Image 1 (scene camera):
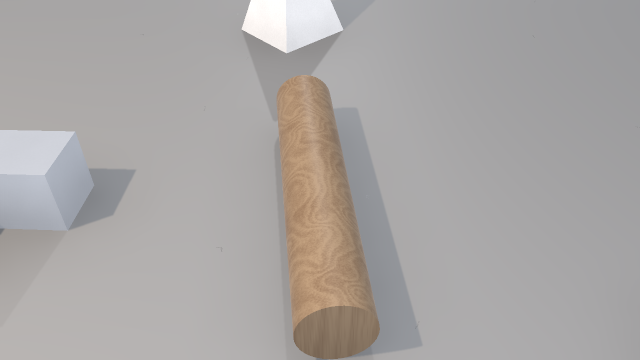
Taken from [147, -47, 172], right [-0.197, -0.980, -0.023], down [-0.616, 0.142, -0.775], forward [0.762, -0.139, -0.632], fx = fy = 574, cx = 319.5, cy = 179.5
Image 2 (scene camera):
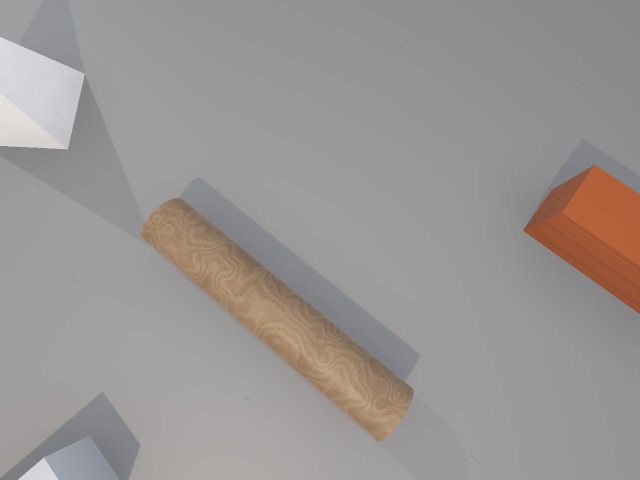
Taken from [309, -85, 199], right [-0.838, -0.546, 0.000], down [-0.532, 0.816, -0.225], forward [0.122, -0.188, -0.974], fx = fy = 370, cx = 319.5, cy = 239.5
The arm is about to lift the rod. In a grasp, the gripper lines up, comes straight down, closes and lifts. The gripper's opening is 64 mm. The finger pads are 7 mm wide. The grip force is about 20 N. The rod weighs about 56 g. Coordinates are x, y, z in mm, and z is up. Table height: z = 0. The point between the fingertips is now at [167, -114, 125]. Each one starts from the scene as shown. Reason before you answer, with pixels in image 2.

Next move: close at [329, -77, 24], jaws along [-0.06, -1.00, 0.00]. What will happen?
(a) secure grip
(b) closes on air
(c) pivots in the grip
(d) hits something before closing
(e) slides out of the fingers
Open fingertips: [229, 374] and [314, 261]
Their height above the table: 24 mm
Way in: clear.
The fingers overlap it by 5 mm from their tips.
They meet a corner or a slope.
That's too steep for friction to hold.
Answer: e

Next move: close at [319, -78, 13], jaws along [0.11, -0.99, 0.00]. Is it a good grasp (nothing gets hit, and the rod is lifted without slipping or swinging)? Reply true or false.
Open fingertips: [262, 389] and [322, 269]
Their height above the table: 13 mm
Way in: clear.
The fingers overlap it by 16 mm from their tips.
Width at the pads: 30 mm
Once gripped, the pads press on it about 10° from head-on.
Weight: about 56 g
Center of mass: [272, 311], 13 mm horizontally from the middle of where it's gripped
The pads can hold that.
Answer: true

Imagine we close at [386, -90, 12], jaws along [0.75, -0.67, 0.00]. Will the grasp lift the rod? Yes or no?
Open fingertips: [189, 178] and [213, 294]
Their height above the table: 12 mm
Way in: a finger hits the rod at [213, 292].
Answer: No

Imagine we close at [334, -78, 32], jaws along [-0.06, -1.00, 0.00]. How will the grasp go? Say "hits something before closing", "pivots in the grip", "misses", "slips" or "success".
Open fingertips: [216, 368] and [306, 251]
Their height above the table: 32 mm
Way in: clear.
Between the pads: nothing. They close 3 mm short of it.
Answer: misses

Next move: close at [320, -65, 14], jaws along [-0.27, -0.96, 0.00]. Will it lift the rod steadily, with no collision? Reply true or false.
Open fingertips: [224, 395] and [327, 304]
Their height above the table: 14 mm
Way in: clear.
The fingers overlap it by 14 mm from their tips.
Width at the pads: 28 mm
Once gripped, the pads press on it about 5° from head-on.
Weight: about 56 g
Center of mass: [272, 311], 16 mm horizontally from the middle of where it's gripped
The pads can hold that.
Answer: true
